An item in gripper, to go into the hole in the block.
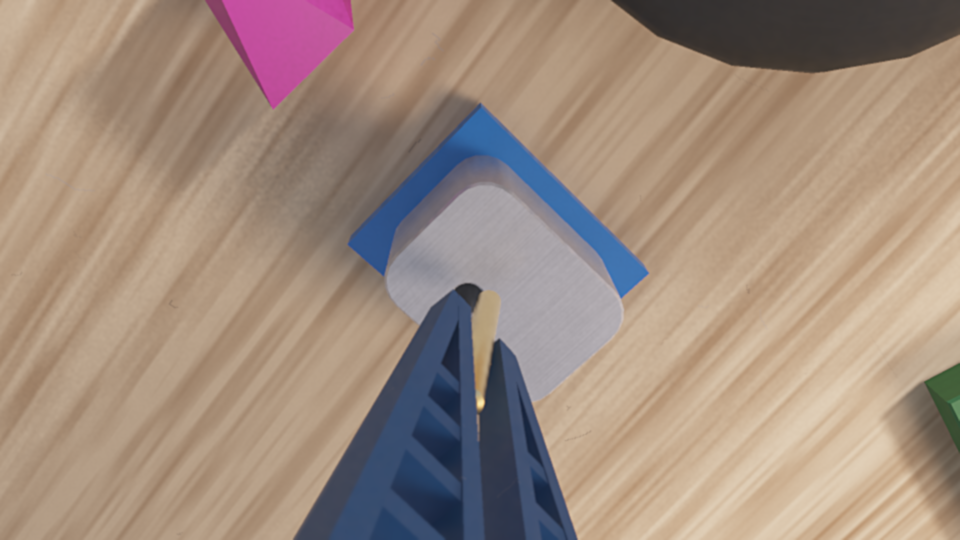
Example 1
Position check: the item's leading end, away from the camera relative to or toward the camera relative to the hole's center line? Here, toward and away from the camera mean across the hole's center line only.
toward

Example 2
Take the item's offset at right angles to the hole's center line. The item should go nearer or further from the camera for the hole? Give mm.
Further, 1.6 mm.

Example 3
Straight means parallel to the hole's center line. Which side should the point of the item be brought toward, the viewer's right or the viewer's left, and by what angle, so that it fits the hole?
The viewer's left, 4.9°

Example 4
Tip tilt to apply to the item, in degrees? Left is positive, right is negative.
+4.9°

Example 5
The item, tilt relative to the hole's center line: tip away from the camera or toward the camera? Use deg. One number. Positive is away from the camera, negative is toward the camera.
+8.1

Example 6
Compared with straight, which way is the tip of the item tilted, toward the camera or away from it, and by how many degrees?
Away from the camera, 8.1°

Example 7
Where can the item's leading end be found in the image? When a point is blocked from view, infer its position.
[489, 301]

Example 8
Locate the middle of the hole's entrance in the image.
[467, 298]

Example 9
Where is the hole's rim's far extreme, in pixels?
[468, 313]

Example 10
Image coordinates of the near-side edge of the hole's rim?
[466, 283]

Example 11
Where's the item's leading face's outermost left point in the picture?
[480, 301]

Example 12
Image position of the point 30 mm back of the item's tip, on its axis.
[477, 352]

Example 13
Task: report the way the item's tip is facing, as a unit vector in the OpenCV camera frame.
[0.07, -0.22, 0.97]

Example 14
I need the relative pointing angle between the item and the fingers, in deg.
9.5°

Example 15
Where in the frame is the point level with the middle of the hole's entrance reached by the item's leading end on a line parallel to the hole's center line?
[488, 289]

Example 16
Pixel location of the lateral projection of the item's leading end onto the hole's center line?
[467, 310]
